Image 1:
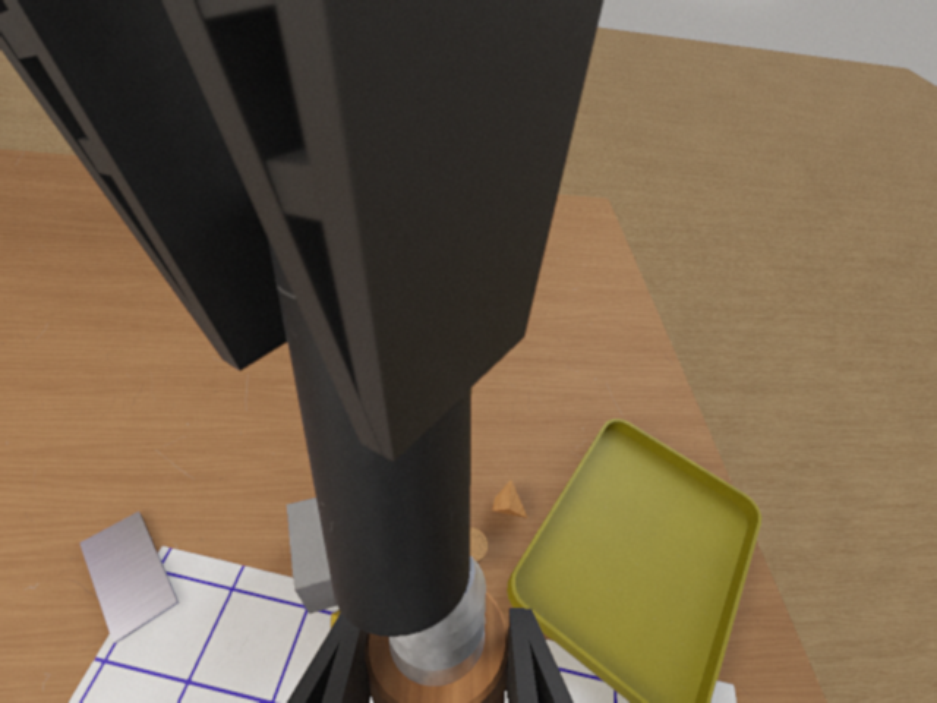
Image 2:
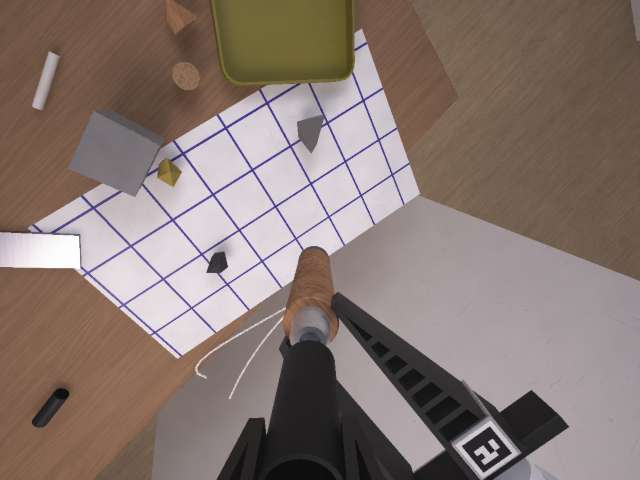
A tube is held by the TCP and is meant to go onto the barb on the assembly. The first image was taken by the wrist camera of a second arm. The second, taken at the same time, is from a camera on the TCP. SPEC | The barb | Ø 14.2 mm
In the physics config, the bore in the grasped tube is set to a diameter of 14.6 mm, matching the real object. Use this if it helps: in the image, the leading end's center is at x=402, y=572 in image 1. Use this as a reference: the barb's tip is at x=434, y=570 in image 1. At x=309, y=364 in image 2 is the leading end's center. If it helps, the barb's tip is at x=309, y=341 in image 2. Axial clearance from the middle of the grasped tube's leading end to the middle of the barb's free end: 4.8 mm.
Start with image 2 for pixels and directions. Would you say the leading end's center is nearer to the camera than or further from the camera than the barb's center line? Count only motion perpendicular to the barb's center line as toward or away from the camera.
further

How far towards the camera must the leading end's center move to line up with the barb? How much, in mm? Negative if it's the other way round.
5.3

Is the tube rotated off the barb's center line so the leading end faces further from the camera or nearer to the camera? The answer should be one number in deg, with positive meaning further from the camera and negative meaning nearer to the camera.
1

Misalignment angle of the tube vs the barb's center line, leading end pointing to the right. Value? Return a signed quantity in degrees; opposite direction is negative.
0
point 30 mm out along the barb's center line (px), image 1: x=425, y=380
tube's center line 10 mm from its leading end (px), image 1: x=397, y=511
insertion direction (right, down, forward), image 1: [0.00, 0.89, 0.46]
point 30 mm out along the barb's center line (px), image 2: x=306, y=400
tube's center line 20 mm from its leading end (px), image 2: x=306, y=404
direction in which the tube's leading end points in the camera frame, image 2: [0.00, -0.14, 0.99]
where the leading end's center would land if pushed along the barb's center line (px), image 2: x=309, y=356
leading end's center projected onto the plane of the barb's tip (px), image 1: x=405, y=597
